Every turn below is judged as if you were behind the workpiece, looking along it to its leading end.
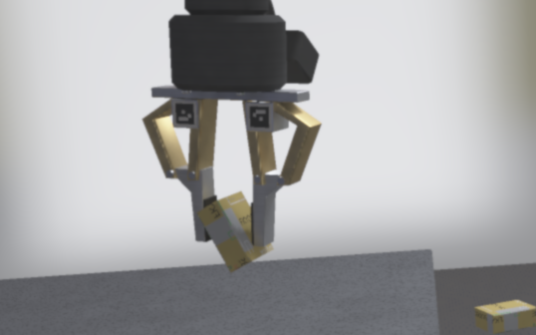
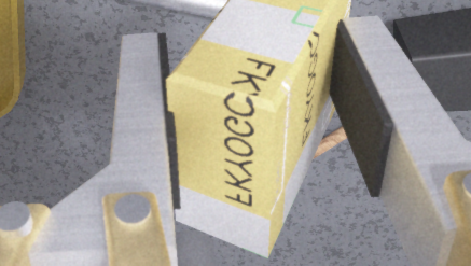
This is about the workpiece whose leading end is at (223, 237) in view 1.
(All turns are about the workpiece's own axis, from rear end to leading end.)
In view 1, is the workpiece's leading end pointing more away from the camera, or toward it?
Toward

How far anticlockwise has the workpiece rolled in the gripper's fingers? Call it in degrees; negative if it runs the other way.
-31

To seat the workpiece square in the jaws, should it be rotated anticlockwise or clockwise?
Anticlockwise
